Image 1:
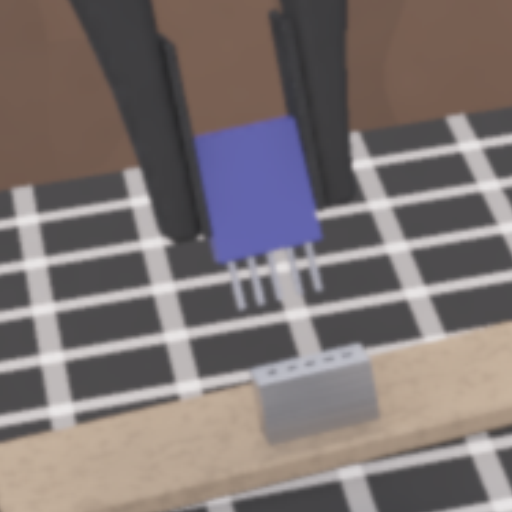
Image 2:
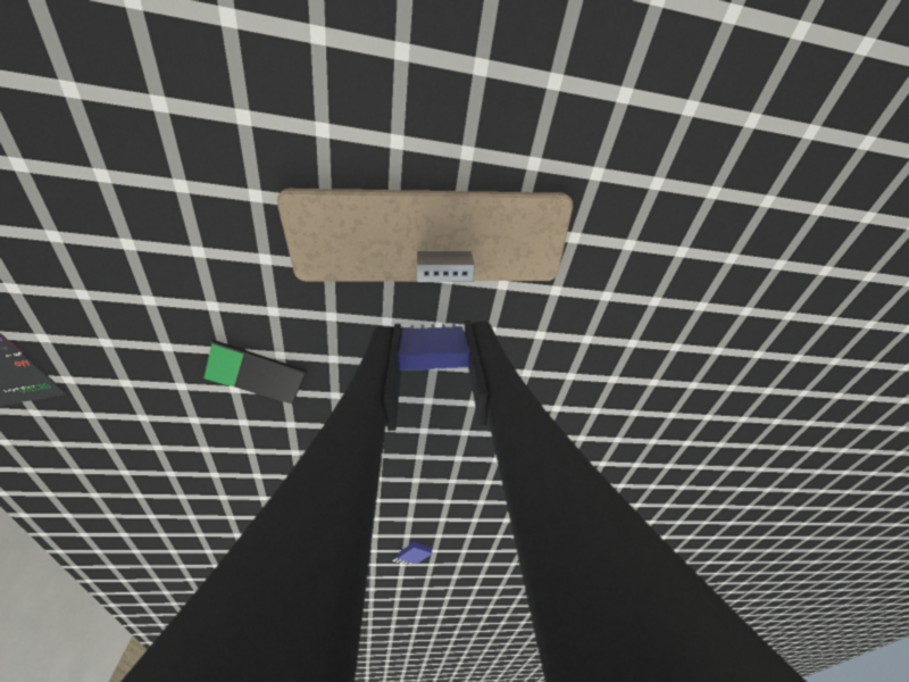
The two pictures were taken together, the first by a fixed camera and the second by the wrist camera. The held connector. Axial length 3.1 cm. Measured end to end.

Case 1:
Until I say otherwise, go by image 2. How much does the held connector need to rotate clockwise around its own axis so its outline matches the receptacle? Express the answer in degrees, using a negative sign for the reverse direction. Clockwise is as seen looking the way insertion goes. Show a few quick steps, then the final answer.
Across its tip, its midline runs from (410, 326) to (455, 324)
Matched to the receptacle, that would run from (410, 325) to (455, 325)
So it's rolled about 2° anticlockwise
So: 2
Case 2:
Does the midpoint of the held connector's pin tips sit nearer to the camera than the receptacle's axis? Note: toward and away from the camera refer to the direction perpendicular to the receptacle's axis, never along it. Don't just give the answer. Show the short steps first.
Image 2: tip at (433, 325), receptacle at (445, 273)
Image 1: tip at (280, 299), receptacle at (309, 362)
Let g be the gap along the axis, d the offset away from image 2's camera, and s the offset to the right in image 2
s ≈ -5.9 mm
In image 2 it looks 16.5 mm out along the axis: 0.44 g + 0.9 d + 0.04 s = 16.5
In image 1 it looks 11.9 mm out along the axis: 0.9 g - 0.41 d + 0.11 s = 11.9
Solving: g = 18.3 mm, d = 9.6 mm
So: No
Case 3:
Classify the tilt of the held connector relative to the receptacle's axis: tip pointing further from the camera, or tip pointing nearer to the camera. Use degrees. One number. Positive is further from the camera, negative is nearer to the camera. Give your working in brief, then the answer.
Tip at (433, 325)
30 mm back along its center line: (434, 360)
If it were straight, that would be at (435, 386)
The difference has a component of 23.2 px nearer to the camera
At about 2.82 px/mm, that's 23.2 / 2.82 = 8.2 mm
Its rear end leans asin(8.2 / 30) = 16° that way, so its tip points further from the camera
So: 16
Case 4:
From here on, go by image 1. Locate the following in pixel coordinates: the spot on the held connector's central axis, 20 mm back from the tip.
(254, 189)
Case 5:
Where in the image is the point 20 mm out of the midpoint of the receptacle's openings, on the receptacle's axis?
(292, 263)
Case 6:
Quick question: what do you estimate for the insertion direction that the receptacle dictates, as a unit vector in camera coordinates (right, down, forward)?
[0.04, 0.87, 0.49]
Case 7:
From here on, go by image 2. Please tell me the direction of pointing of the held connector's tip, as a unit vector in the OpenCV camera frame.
[-0.07, -0.34, 0.94]
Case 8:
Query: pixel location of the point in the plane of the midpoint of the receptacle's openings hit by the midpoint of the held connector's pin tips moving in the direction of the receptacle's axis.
(431, 298)
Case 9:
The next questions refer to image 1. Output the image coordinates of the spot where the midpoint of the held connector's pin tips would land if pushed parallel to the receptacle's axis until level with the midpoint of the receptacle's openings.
(296, 391)
